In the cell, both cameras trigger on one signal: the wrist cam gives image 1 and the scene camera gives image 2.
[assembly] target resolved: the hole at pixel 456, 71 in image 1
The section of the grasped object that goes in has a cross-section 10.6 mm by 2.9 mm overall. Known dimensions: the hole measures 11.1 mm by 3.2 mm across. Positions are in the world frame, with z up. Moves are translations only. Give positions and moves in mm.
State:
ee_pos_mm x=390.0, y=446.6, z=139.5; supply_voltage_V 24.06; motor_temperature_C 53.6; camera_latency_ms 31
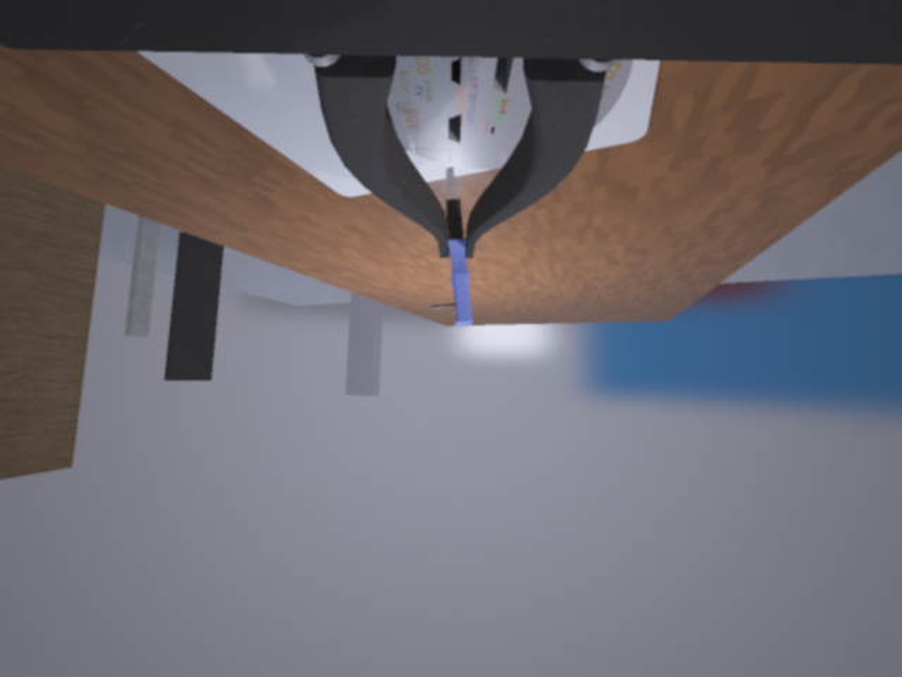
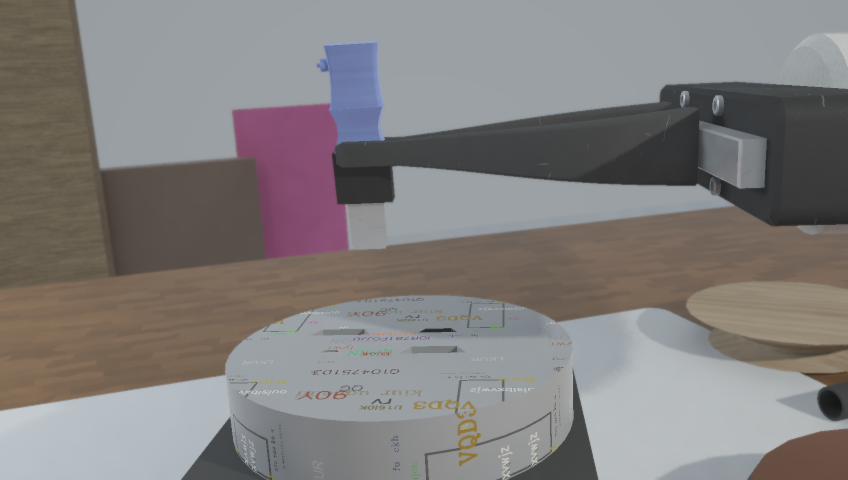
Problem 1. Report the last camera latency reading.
31 ms
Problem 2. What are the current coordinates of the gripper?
x=390.0, y=446.6, z=139.5
